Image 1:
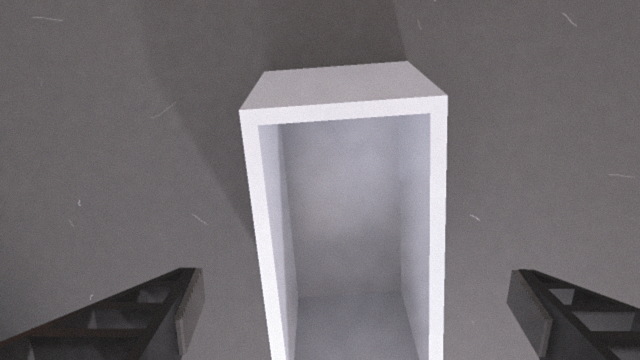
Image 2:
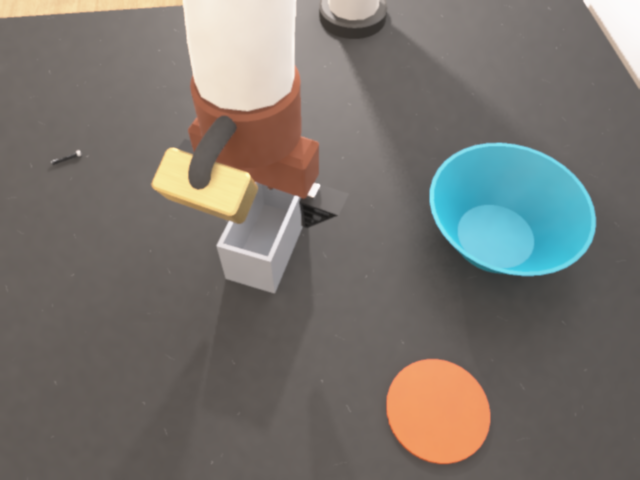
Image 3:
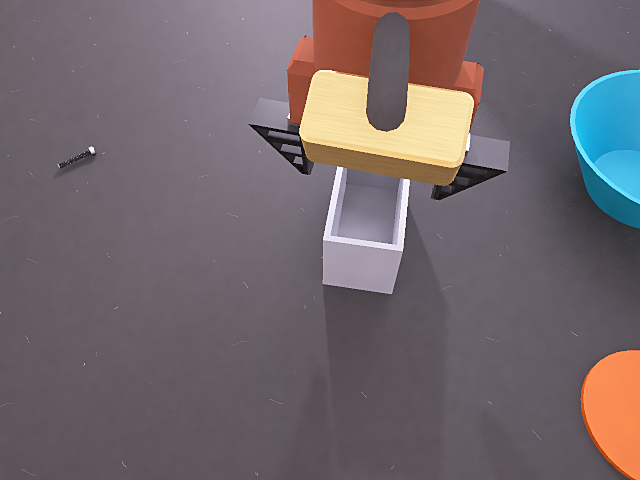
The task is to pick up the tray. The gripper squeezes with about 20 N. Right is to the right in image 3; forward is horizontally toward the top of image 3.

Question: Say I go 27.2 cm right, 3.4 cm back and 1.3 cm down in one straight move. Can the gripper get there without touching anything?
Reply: No.
